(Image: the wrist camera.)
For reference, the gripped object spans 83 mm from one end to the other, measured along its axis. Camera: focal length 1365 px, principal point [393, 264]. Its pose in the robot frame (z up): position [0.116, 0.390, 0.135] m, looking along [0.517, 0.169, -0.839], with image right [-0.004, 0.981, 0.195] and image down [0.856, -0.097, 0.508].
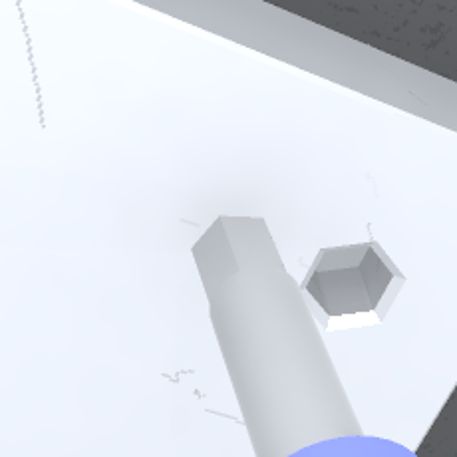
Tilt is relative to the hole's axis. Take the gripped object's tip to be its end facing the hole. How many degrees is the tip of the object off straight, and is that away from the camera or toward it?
4°, toward the camera

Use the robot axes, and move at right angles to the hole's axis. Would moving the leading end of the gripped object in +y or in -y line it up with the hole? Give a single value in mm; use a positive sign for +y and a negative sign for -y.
12.1

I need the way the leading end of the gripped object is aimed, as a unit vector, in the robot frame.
[-0.05, -0.10, -0.99]

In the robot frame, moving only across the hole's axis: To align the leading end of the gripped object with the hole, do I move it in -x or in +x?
+x

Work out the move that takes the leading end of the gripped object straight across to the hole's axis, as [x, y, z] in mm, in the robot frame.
[8.7, 12.1, 0.0]

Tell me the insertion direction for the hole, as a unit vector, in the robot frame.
[0.00, 0.00, -1.00]

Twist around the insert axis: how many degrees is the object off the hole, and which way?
15°, clockwise

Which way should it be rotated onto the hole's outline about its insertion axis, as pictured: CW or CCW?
CCW

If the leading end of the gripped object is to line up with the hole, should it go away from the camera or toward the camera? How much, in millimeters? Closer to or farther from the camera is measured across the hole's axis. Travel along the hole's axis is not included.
Away, 10.8 mm

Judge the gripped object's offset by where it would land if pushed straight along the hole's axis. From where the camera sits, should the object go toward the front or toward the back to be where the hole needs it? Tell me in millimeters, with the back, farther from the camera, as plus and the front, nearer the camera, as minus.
+10.8 mm

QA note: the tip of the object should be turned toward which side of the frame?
Right

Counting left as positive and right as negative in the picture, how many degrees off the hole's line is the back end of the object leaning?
-5°
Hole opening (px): [351, 286]
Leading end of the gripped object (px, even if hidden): [233, 247]
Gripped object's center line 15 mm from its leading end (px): [268, 338]
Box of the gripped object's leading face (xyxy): [197, 217, 269, 275]
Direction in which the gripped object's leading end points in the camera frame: [-0.29, -0.54, 0.79]
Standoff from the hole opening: 4.5 mm
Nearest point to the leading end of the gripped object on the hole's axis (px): [358, 310]
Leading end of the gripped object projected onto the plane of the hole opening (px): [229, 224]
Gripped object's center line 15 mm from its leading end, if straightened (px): [250, 333]
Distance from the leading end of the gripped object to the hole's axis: 14.9 mm
